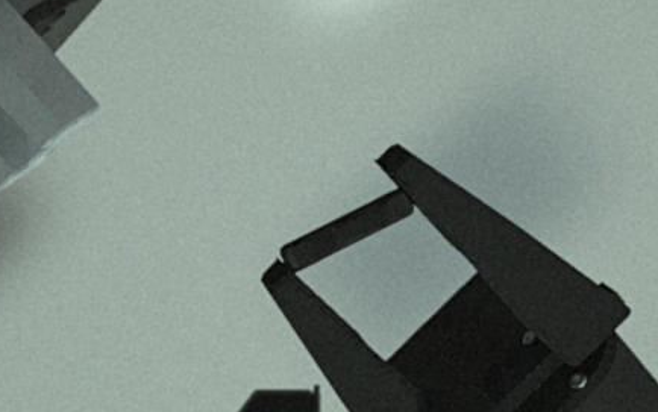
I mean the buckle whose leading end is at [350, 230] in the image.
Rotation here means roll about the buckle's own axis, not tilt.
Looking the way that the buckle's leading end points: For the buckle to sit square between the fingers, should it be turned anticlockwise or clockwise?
Clockwise

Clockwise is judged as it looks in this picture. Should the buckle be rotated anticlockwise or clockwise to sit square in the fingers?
Anticlockwise

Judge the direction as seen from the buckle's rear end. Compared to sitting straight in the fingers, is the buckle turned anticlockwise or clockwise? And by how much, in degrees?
Anticlockwise, 18 degrees

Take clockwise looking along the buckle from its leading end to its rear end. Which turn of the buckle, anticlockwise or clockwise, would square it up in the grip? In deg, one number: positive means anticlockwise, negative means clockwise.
+18

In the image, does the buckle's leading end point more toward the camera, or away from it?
Toward
